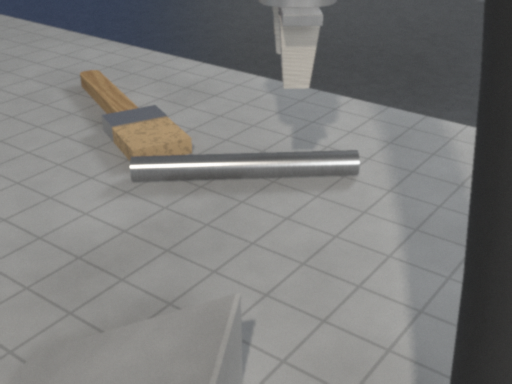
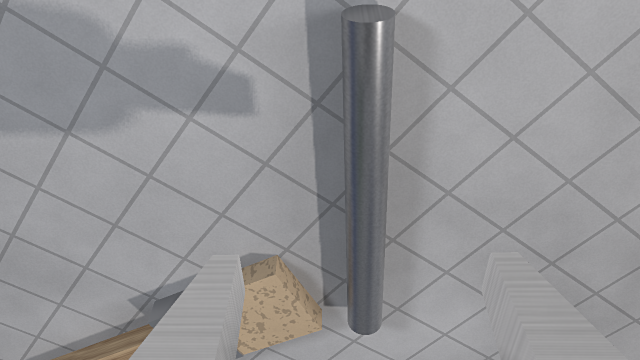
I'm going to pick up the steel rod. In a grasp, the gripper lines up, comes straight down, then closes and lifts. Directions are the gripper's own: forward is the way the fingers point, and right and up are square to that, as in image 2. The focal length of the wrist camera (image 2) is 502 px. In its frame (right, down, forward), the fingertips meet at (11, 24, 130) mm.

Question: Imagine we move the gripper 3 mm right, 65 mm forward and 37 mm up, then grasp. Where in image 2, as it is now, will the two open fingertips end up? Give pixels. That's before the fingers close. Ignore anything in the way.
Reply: (263, 40) and (462, 36)

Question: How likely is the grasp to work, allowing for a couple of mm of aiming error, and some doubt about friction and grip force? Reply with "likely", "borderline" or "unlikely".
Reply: borderline

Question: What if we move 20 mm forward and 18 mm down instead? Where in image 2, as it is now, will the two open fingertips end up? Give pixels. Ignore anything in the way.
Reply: (257, 264) and (459, 263)

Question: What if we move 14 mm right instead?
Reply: (295, 272) and (540, 270)

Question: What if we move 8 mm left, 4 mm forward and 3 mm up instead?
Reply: (210, 256) and (451, 253)

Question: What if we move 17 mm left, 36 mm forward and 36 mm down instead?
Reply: (219, 265) and (394, 263)

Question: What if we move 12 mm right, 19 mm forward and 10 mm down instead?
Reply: (293, 247) and (502, 245)

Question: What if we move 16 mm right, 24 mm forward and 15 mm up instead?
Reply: (303, 173) and (530, 170)
